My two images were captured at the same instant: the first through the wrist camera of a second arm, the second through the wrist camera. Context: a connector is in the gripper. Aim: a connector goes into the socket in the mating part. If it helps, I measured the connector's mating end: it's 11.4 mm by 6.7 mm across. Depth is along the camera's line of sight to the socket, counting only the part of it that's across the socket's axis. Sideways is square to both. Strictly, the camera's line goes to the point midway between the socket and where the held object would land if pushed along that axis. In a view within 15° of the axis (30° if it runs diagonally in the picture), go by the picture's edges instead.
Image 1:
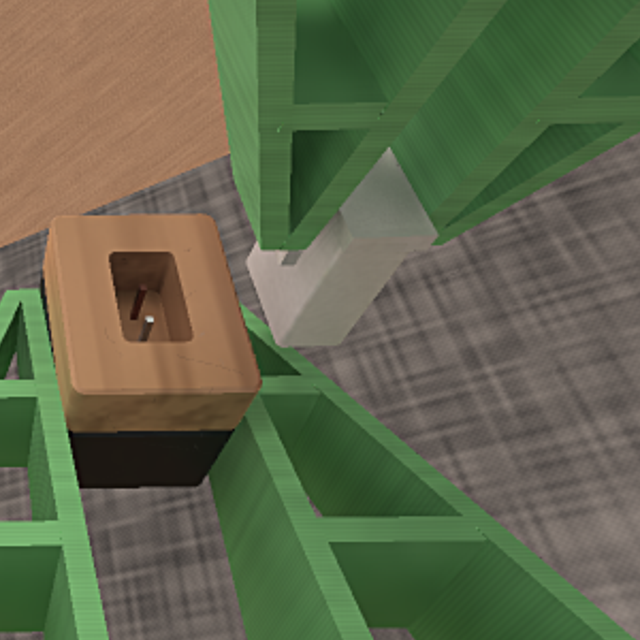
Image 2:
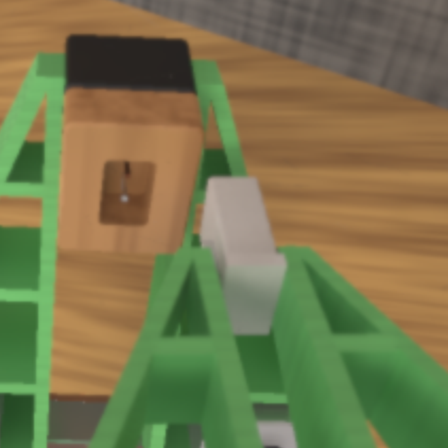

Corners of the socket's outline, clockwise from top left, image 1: (107, 252), (173, 251), (195, 341), (124, 342)
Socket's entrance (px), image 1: (149, 295)
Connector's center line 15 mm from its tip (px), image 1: (352, 203)
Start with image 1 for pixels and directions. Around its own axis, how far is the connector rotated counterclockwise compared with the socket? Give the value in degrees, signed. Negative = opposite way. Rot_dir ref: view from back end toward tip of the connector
3
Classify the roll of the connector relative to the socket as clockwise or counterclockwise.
Counterclockwise
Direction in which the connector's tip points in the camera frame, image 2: [-0.01, -0.70, 0.71]
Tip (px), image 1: (290, 301)
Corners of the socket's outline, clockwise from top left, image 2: (104, 159), (157, 162), (147, 226), (97, 224)
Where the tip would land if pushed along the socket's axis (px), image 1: (290, 303)
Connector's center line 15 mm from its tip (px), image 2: (245, 284)
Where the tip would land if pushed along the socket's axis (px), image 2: (227, 205)
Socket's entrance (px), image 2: (126, 194)
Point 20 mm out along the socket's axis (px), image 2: (133, 300)
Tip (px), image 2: (227, 206)
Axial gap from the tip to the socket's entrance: 0.2 mm
